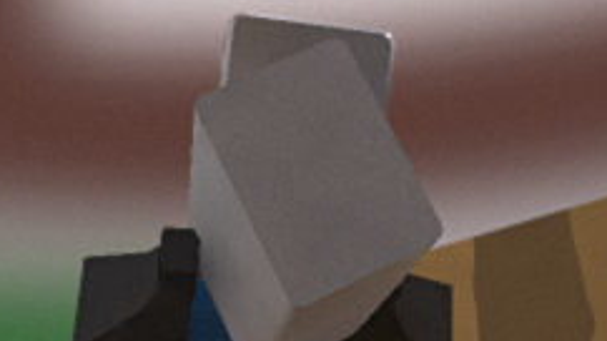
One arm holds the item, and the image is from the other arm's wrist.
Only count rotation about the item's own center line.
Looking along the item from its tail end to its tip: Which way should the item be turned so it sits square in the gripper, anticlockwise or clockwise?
anticlockwise
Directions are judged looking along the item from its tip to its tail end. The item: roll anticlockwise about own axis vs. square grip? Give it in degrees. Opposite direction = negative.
31
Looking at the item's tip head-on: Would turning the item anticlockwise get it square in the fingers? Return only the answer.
no
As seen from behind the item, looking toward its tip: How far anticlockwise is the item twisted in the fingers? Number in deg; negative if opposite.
-31
